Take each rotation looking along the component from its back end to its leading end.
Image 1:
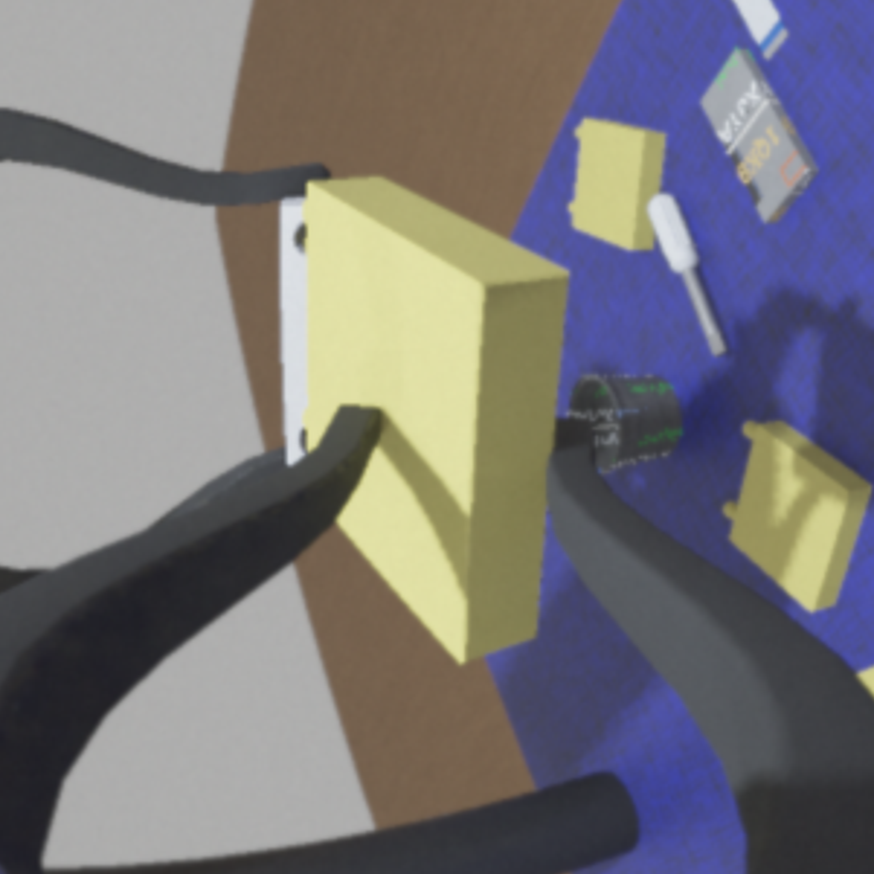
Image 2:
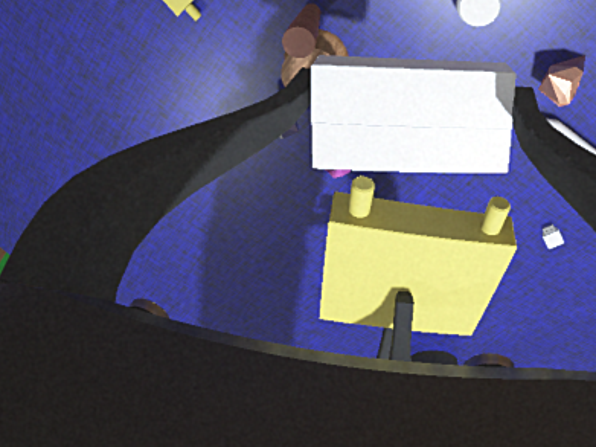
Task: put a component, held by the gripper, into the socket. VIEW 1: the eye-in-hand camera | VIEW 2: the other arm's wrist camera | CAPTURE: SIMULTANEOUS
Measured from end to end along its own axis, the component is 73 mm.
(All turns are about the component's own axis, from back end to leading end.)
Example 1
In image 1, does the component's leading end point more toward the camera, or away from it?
away
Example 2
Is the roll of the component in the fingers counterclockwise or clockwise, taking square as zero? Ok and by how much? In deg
2° clockwise
